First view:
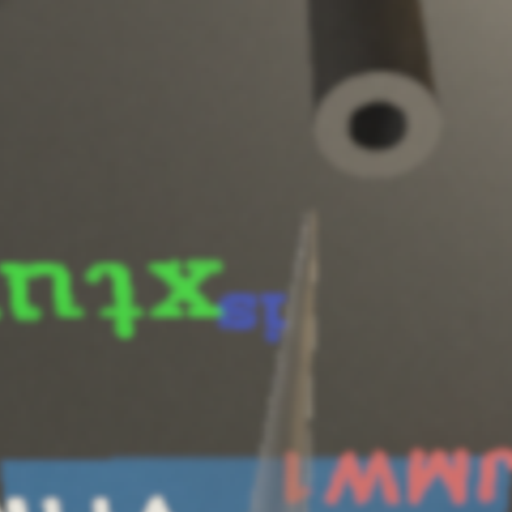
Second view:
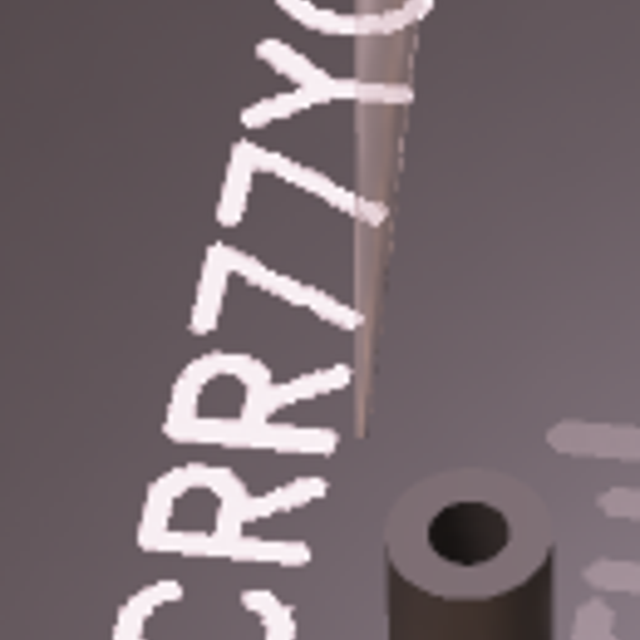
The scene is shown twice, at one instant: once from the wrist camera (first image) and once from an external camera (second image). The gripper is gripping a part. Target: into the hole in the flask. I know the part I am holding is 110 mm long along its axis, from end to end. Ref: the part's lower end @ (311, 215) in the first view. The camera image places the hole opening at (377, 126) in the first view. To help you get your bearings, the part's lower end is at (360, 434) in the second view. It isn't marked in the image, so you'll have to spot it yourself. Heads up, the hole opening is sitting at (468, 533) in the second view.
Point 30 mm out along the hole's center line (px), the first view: (401, 333)
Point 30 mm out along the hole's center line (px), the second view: (460, 253)
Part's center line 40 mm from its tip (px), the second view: (387, 19)
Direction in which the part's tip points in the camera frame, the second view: [-0.11, 0.79, 0.61]
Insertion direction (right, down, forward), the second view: [-0.04, 0.73, 0.68]
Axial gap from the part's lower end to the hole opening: 2.2 mm
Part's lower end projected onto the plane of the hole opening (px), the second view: (361, 454)
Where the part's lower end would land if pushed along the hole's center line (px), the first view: (310, 201)

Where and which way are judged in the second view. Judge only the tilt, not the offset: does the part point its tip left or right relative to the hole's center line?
Left

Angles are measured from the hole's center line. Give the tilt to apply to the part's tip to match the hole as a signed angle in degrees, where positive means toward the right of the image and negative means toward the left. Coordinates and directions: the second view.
+4°

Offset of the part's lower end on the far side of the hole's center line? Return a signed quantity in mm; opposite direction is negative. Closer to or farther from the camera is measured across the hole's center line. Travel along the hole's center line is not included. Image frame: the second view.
7.8

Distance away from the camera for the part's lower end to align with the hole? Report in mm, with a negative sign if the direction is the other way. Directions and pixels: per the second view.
-7.8

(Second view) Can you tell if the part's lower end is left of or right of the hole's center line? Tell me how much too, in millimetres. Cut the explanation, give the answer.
Left, 7.4 mm

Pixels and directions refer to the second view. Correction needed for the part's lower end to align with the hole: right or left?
Right

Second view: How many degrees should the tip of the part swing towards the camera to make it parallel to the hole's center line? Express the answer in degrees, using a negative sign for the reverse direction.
-5

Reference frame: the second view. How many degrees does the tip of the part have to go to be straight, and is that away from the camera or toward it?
5°, away from the camera

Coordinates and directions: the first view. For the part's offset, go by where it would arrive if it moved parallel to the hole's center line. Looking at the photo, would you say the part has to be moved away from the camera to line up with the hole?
No

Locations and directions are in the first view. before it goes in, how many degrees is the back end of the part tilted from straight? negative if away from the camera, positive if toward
+4°
